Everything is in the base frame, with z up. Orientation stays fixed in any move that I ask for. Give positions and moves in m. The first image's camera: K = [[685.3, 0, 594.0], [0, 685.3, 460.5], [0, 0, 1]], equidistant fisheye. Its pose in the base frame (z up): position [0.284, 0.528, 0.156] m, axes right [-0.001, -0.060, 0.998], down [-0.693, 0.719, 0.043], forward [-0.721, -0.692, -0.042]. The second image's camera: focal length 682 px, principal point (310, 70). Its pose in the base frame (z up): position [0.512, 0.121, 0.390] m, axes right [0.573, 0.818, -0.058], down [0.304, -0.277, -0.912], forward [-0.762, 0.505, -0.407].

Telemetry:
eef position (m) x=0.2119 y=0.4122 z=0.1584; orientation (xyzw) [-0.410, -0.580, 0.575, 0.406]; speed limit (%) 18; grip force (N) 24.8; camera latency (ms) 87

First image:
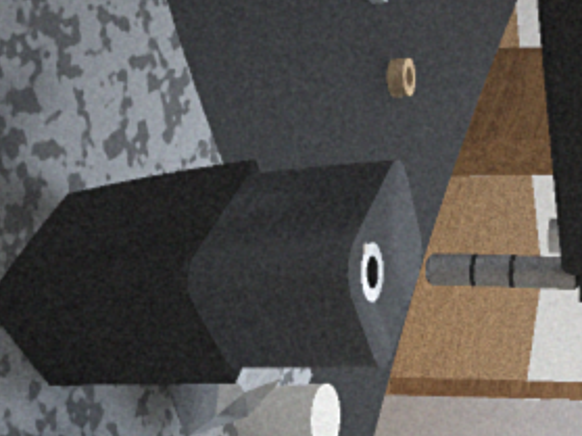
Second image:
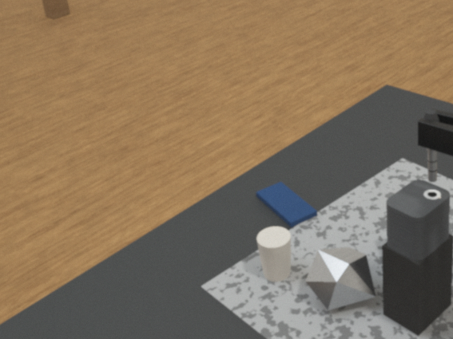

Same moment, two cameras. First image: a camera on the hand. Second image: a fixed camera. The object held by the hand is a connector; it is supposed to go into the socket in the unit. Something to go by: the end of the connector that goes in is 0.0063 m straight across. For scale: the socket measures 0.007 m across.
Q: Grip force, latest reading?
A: 24.8 N
